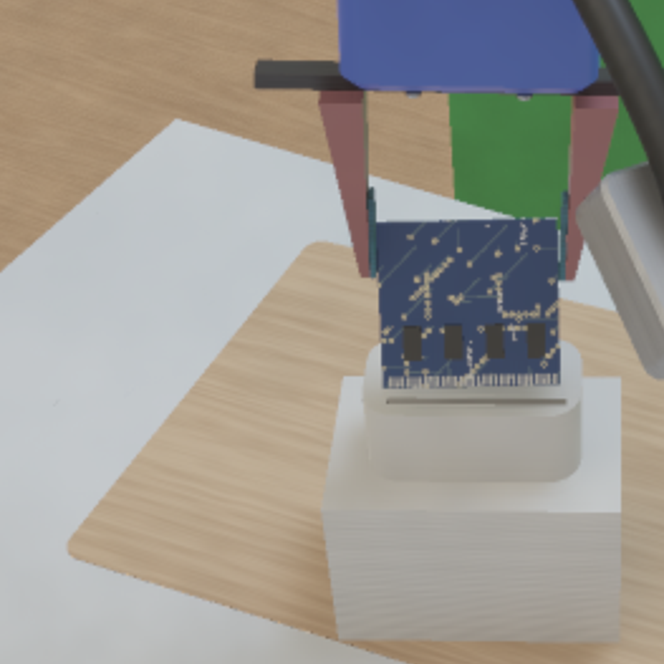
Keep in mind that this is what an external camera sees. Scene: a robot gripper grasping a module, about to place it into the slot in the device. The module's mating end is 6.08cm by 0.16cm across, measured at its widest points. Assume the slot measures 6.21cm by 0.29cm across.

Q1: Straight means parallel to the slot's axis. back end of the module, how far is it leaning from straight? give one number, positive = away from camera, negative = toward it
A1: +26°
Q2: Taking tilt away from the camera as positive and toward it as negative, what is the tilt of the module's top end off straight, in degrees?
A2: +26°
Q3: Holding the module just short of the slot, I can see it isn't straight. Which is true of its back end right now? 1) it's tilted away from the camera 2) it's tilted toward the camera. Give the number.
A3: 1
